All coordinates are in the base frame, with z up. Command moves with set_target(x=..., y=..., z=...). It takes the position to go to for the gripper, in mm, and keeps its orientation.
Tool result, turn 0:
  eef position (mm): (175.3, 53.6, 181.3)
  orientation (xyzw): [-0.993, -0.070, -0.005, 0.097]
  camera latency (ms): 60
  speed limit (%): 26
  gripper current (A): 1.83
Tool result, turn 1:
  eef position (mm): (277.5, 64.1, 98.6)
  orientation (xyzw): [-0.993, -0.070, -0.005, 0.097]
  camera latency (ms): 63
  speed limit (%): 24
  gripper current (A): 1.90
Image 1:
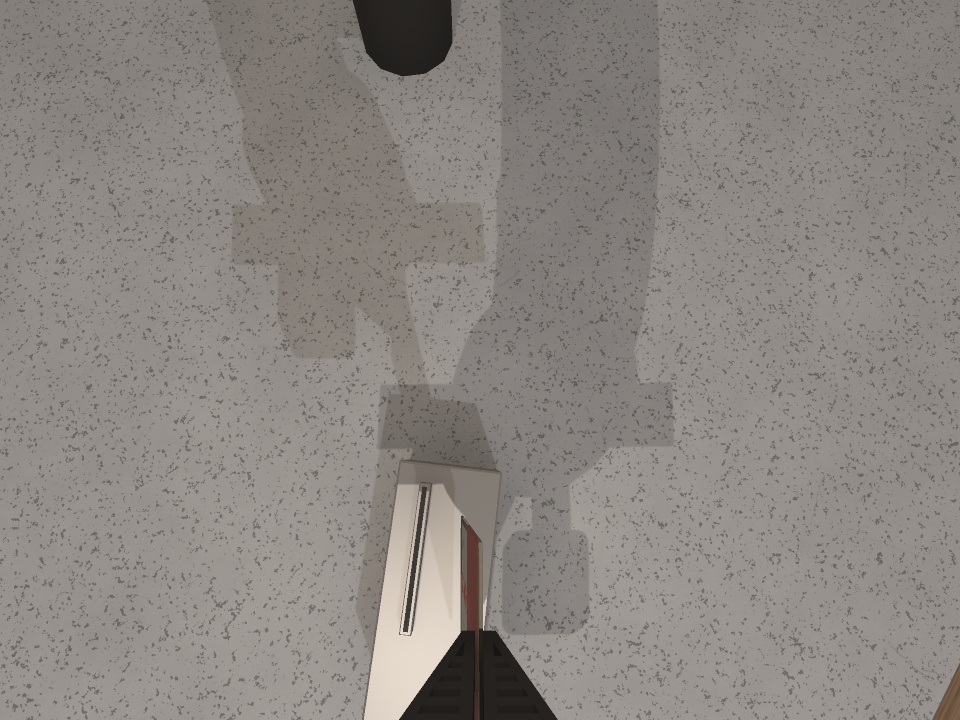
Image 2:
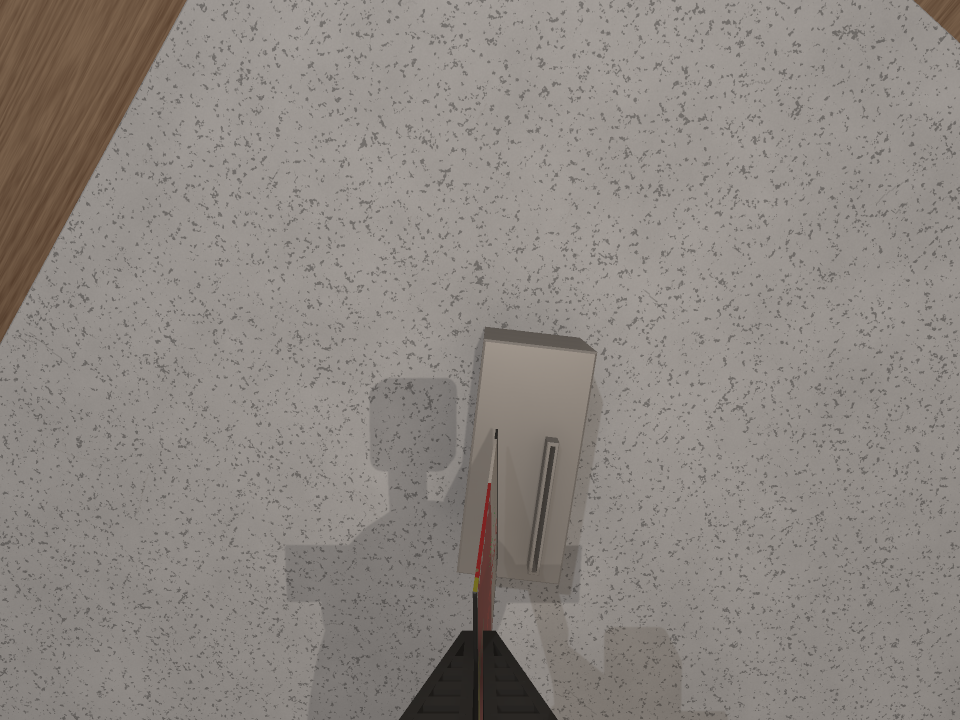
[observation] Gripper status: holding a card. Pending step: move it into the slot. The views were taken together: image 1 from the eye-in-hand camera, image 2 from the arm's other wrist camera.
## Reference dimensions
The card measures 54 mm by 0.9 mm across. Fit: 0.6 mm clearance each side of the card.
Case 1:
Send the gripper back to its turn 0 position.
set_target(x=175.3, y=53.6, z=181.3)

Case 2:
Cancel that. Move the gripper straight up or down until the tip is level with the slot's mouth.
set_target(x=277.5, y=64.1, z=91.6)

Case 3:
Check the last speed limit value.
24%
